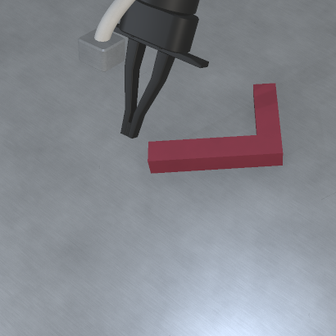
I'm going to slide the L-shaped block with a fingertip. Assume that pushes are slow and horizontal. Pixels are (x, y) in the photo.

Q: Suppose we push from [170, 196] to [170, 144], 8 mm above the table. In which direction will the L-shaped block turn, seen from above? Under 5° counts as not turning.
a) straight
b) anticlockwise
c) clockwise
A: c

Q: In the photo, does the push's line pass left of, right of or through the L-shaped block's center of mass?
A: Left of it

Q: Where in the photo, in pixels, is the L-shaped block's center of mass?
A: [233, 140]
